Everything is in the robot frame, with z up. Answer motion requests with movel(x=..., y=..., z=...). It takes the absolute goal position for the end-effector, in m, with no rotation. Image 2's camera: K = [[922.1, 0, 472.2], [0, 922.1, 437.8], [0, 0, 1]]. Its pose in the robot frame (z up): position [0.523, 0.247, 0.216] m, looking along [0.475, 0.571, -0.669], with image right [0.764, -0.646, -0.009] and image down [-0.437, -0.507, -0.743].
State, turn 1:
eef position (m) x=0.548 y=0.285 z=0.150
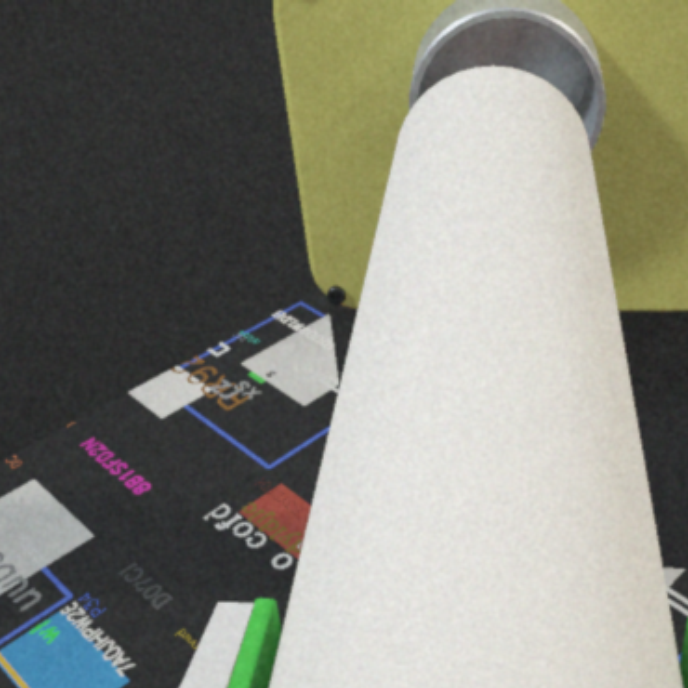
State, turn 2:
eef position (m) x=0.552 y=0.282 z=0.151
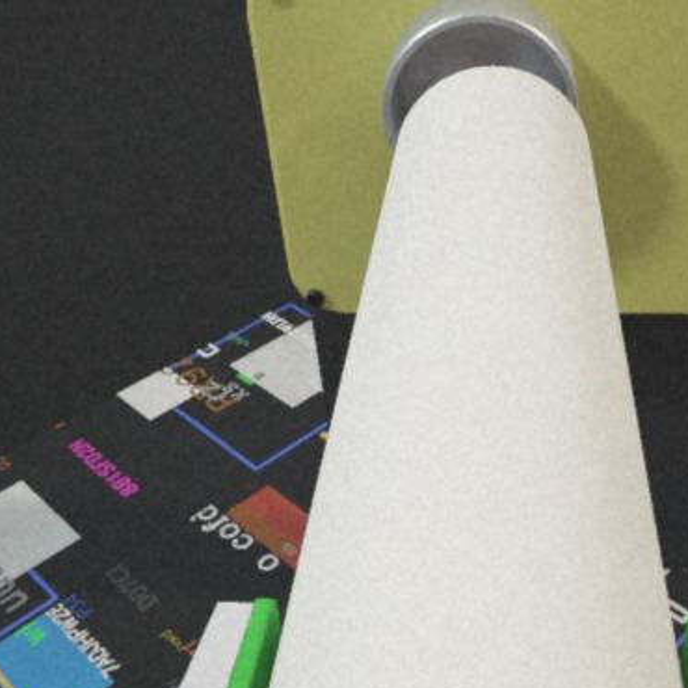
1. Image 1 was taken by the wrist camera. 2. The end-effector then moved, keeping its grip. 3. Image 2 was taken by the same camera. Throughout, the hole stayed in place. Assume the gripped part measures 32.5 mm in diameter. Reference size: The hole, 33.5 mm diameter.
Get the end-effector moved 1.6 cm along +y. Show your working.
Now at x=0.552 y=0.282 z=0.151
Move by x=0.000 y=0.016 z=0.000
x: 0.552 + 0.000 = 0.552
y: 0.282 + 0.016 = 0.298
z: 0.151 + 0.000 = 0.151
Final answer: movel(x=0.552, y=0.298, z=0.151)
